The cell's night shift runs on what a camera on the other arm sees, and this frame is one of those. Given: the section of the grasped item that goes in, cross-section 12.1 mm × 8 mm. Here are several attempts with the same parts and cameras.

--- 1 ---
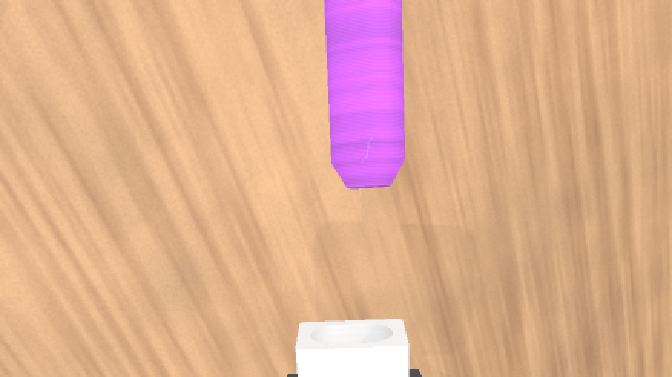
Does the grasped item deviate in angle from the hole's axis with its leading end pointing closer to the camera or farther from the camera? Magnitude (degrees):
Closer, 11 degrees

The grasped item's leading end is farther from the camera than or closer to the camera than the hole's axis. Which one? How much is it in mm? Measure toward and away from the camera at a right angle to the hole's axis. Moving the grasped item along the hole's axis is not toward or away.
Farther, 0.2 mm

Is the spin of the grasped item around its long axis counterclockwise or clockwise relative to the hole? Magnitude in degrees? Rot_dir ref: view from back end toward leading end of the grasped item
Clockwise, 27 degrees
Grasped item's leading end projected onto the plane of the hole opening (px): (372, 332)

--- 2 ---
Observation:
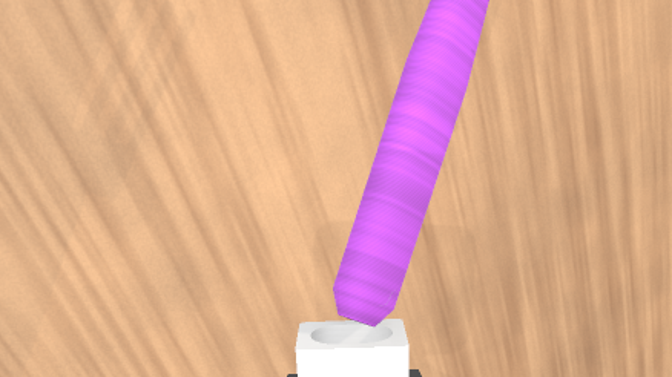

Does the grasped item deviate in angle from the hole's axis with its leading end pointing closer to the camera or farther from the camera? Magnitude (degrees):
Closer, 20 degrees

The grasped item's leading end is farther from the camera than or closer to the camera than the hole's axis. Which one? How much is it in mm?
Farther, 0.1 mm

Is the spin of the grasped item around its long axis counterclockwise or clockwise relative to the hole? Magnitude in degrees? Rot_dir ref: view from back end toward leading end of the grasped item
Counterclockwise, 37 degrees
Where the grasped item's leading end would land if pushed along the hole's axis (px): (357, 333)

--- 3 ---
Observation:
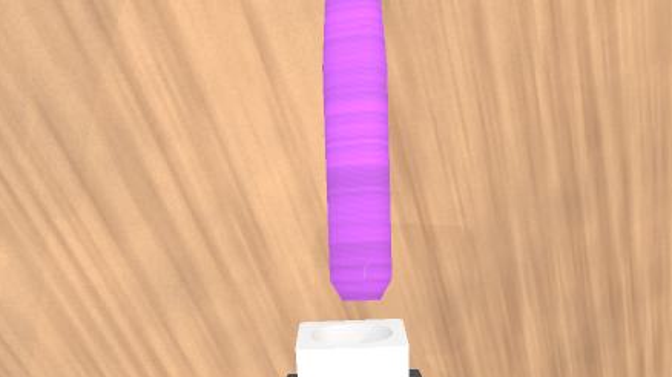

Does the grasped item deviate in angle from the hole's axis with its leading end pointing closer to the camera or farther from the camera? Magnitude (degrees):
Closer, 17 degrees

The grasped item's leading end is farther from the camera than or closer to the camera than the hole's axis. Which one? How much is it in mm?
Farther, 15.7 mm

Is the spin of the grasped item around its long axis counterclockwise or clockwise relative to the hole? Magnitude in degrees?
Clockwise, 17 degrees
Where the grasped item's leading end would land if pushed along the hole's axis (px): (361, 306)

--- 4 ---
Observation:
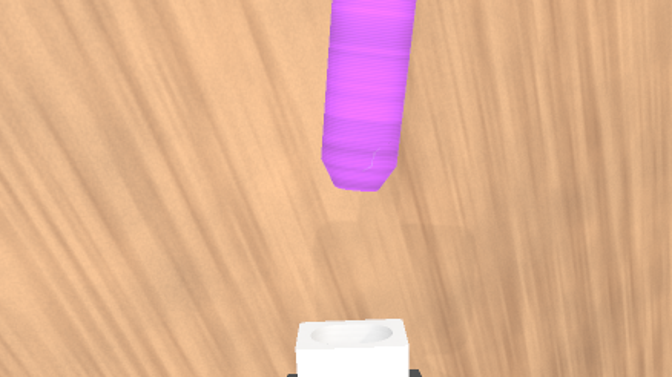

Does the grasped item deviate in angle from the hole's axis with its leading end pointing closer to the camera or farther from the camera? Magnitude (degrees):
Farther, 5 degrees

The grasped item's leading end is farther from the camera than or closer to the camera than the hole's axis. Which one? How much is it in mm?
Farther, 1.9 mm

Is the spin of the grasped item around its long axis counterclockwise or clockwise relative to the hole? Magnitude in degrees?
Counterclockwise, 1 degree
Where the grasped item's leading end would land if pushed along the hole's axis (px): (361, 329)
